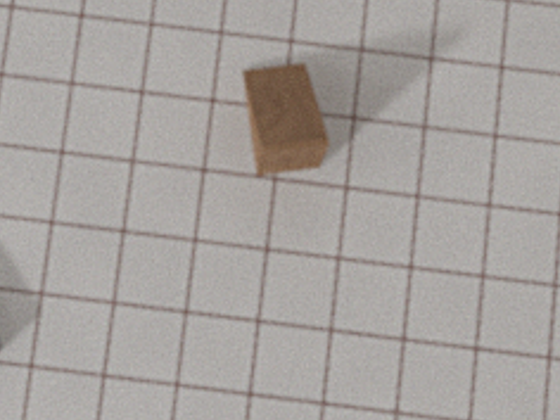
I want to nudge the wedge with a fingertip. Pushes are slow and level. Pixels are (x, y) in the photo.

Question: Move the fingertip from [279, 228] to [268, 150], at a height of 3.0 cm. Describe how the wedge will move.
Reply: It slides, and turns clockwise by about 20° (seen from above).
